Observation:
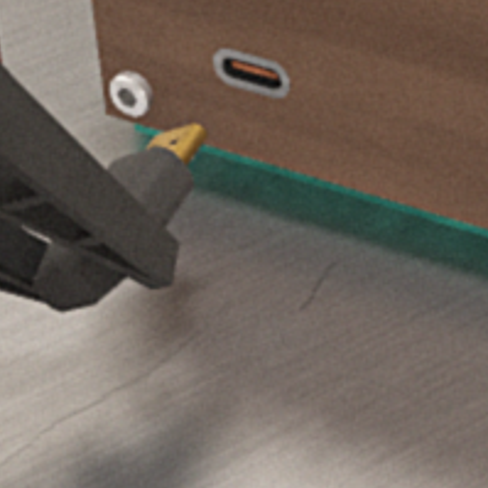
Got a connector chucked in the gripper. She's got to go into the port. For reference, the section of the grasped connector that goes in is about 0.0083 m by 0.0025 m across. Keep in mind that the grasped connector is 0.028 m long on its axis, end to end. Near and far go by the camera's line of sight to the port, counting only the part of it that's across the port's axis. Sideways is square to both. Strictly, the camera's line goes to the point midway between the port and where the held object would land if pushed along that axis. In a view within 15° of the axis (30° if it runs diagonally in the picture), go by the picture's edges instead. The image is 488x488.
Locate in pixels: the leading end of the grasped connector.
(181, 136)
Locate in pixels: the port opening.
(251, 73)
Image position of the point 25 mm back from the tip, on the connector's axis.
(78, 274)
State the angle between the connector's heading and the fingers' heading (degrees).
64 deg
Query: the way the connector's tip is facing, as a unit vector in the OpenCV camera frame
[0.37, -0.67, 0.64]
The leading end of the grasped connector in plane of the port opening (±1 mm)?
no
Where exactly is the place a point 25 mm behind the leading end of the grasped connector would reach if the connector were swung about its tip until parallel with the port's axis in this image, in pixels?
(56, 249)
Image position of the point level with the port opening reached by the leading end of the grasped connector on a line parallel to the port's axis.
(257, 67)
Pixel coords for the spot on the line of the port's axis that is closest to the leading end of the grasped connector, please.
(175, 142)
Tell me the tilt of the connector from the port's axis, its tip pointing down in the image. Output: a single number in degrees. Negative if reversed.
-8
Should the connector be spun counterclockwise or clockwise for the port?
Clockwise
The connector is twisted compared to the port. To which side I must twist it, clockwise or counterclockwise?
Clockwise
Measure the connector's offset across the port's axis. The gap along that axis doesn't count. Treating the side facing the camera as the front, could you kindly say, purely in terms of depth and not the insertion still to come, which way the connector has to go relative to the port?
Toward the back
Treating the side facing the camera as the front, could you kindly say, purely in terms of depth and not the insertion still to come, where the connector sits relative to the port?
In front of it
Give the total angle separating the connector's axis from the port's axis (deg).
8 deg
